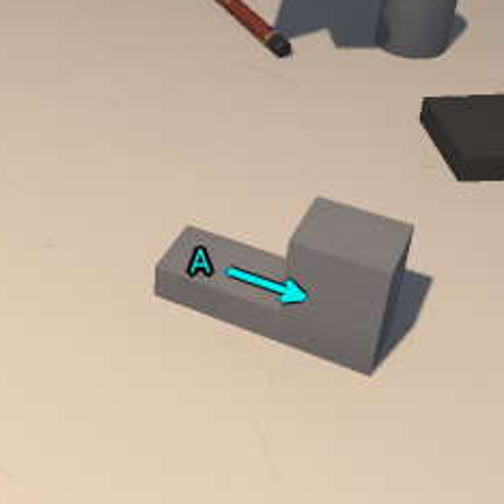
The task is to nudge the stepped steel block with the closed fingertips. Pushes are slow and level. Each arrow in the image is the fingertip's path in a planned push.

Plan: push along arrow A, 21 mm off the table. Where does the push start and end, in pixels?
From (230, 271) to (302, 296)

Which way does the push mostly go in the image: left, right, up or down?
right

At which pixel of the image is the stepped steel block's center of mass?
(306, 283)

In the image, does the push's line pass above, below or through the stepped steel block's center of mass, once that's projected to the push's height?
Below it

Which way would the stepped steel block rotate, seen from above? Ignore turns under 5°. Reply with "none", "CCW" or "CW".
CCW
